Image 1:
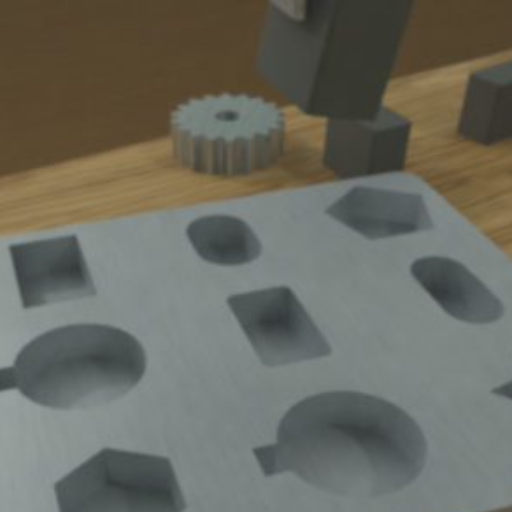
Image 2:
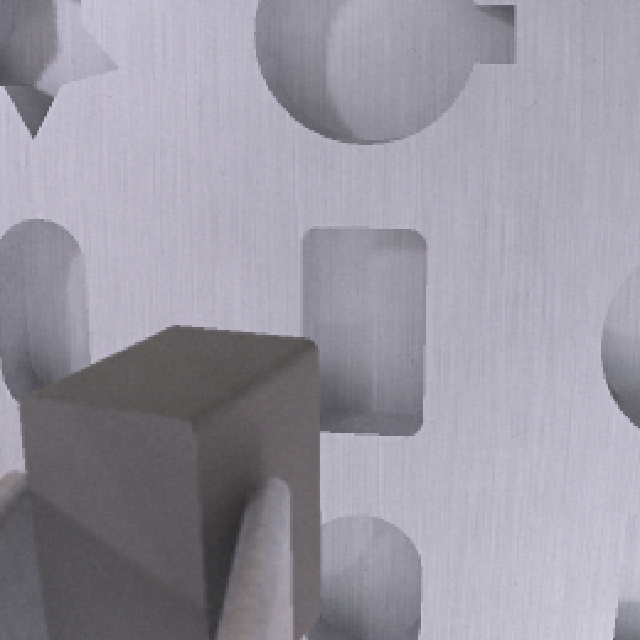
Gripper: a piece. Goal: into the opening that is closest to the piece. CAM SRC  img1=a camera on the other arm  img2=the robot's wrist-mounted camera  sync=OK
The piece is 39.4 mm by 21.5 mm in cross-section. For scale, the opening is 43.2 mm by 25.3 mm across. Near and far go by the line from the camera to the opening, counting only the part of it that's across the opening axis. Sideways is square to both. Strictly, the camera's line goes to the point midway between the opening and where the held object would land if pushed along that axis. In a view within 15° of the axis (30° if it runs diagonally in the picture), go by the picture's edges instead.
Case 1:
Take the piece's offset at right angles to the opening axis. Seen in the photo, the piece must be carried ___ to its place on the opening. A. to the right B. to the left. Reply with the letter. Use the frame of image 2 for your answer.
A
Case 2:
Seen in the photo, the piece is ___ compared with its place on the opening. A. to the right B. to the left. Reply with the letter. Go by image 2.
B
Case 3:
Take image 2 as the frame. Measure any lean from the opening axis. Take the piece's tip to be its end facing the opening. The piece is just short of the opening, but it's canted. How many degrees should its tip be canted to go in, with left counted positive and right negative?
+10.3°
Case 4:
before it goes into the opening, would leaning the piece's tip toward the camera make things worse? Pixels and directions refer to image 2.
yes
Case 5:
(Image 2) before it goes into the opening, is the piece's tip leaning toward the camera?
yes
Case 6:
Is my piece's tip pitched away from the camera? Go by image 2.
No.
